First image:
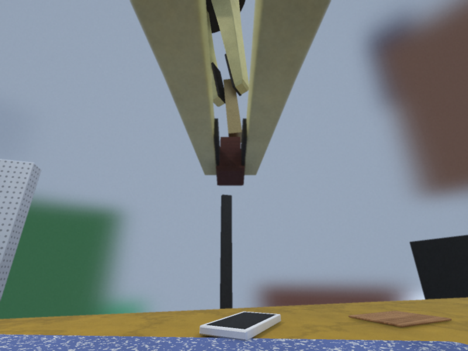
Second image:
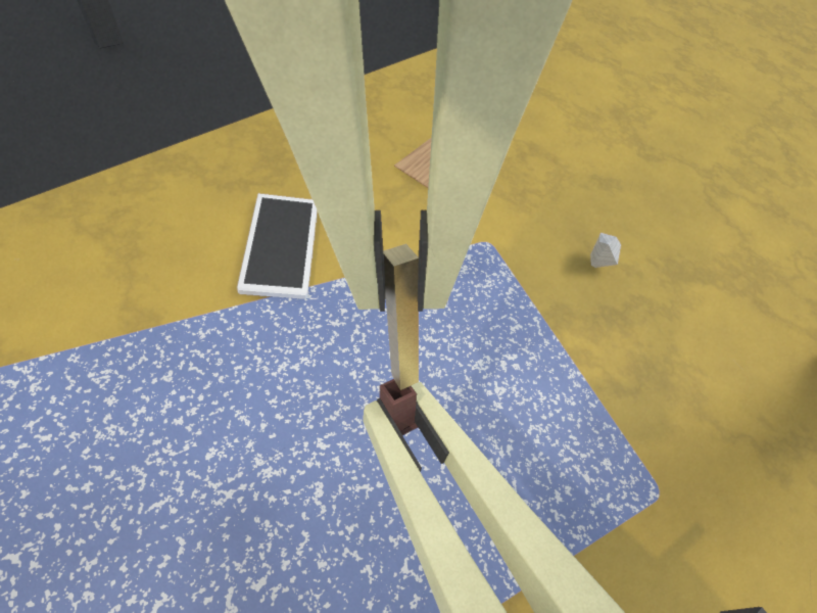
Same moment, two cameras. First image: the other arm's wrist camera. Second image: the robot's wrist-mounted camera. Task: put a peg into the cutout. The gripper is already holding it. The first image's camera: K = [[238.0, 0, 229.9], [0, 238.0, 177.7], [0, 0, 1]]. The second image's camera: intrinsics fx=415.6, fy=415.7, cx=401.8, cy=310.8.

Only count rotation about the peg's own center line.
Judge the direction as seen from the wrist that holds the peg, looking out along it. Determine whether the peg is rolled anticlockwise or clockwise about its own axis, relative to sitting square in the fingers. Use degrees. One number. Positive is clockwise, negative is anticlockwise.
-26
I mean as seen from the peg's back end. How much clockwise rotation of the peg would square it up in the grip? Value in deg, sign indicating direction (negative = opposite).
+26
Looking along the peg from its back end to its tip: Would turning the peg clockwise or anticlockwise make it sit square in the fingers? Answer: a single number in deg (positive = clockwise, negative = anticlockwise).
+26
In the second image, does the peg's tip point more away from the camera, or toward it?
away
